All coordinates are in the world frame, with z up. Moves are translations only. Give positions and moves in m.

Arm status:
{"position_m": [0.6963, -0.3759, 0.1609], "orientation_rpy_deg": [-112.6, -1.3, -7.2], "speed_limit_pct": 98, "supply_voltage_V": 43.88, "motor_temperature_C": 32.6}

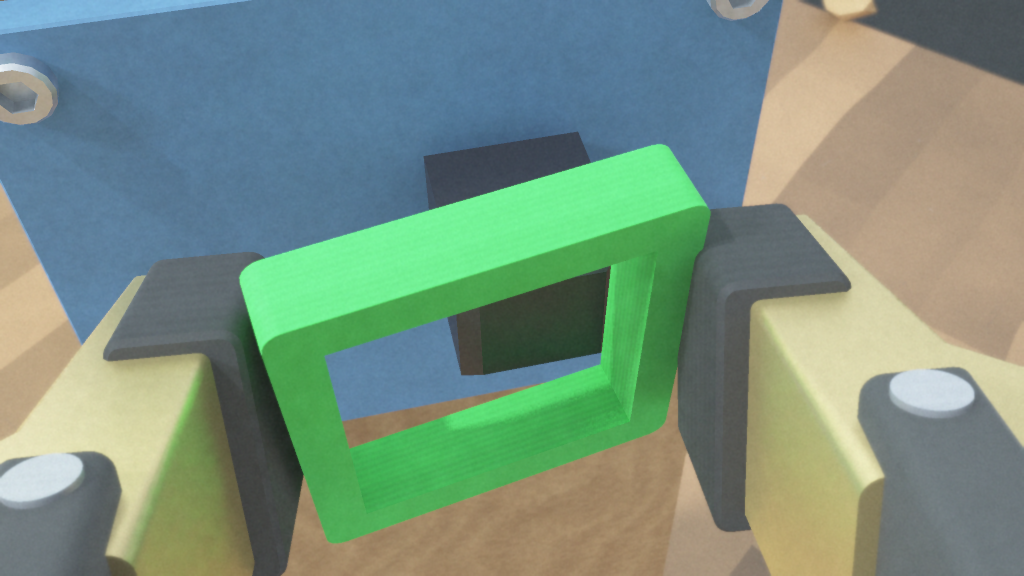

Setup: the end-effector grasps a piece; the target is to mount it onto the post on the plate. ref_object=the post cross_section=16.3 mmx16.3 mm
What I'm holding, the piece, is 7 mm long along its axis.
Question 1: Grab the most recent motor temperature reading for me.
32.6 C
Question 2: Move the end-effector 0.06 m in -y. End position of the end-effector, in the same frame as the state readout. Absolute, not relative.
[0.6963, -0.4359, 0.1609]
